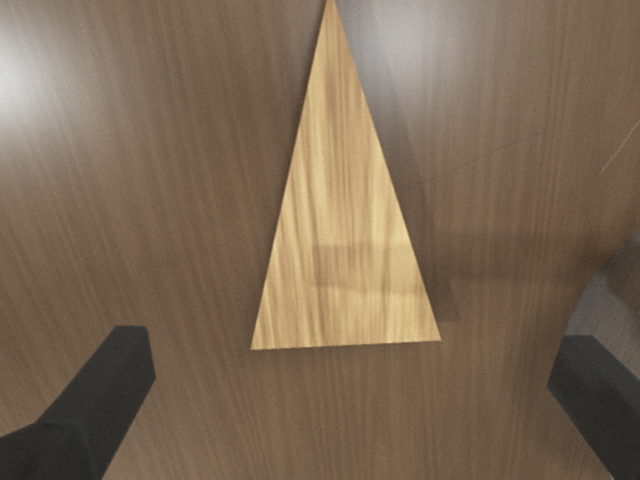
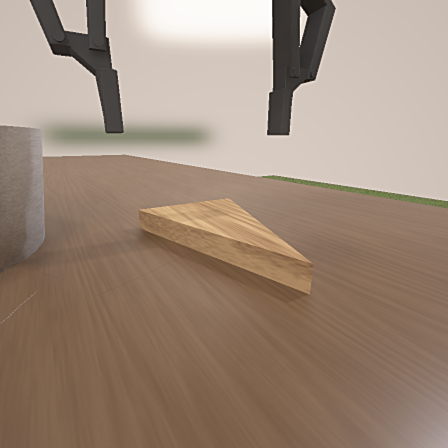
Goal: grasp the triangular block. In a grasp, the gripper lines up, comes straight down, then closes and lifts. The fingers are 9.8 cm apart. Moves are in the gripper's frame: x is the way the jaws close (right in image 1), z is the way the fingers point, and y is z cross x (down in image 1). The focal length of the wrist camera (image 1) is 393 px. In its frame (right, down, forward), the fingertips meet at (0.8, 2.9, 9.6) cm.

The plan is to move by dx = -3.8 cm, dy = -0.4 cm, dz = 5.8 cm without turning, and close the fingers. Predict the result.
A finger hits the triangular block on the way in.

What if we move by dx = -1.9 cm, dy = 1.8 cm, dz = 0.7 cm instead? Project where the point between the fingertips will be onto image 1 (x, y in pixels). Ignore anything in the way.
(281, 391)

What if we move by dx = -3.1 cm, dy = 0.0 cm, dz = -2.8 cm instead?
(191, 456)

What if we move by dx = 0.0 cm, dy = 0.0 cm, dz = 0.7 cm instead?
(351, 339)

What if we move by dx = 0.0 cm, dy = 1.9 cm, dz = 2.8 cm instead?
(343, 348)
